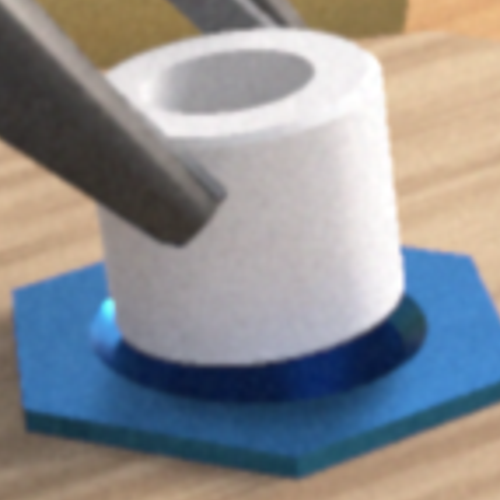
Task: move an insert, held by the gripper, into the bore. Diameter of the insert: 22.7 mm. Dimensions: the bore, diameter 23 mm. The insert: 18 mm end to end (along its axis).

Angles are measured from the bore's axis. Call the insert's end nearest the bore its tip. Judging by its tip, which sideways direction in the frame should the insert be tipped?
Left
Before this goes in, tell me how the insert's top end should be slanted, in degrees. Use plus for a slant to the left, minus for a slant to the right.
-6°
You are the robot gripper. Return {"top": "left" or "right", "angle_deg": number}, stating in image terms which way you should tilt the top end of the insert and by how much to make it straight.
{"top": "right", "angle_deg": 6}
